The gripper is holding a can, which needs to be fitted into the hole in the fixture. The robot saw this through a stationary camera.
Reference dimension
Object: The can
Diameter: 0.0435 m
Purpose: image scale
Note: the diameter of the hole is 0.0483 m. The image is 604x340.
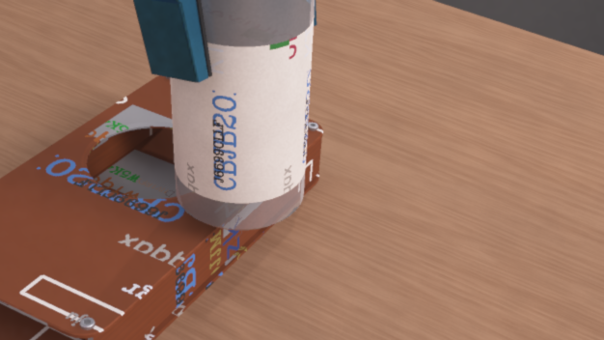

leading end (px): (240,194)
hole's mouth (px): (153,159)
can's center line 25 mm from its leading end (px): (240,132)
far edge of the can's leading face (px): (238,161)
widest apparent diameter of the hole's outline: 133 px
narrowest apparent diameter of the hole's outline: 72 px
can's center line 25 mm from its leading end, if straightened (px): (242,131)
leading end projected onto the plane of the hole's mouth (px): (239,210)

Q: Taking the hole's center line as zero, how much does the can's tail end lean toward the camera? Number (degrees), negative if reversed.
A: 1.4

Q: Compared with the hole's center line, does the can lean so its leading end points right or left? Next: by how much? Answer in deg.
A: 1.2° right

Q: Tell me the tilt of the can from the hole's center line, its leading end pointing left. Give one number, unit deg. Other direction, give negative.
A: -1.2

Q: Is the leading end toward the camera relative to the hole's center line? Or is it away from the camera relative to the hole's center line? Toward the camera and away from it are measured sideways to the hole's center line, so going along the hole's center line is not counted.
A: toward
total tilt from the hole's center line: 1.9°
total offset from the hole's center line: 43.8 mm
